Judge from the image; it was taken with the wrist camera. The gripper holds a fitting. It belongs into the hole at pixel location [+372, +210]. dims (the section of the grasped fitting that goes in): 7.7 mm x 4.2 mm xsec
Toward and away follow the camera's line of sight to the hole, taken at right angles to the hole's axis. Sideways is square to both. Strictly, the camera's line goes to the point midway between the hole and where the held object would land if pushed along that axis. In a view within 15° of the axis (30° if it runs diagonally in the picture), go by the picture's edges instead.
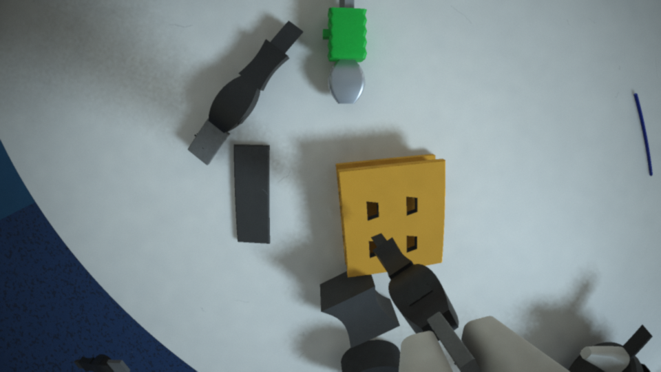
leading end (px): [379, 241]
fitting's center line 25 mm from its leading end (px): [403, 275]
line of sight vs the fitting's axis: 31 degrees
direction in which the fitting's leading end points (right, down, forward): [-0.15, -0.25, 0.96]
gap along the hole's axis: 11.4 mm
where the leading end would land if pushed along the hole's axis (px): [374, 228]
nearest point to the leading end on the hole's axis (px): [378, 221]
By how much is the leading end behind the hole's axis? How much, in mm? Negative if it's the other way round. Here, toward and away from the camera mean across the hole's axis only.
7.7
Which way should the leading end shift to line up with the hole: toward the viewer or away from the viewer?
toward
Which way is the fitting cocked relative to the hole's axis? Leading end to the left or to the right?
left
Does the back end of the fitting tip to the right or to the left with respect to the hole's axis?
right
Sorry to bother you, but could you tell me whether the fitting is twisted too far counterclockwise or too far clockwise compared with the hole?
Counterclockwise
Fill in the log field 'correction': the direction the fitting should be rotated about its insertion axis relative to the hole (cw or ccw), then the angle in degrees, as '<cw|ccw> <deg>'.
cw 27
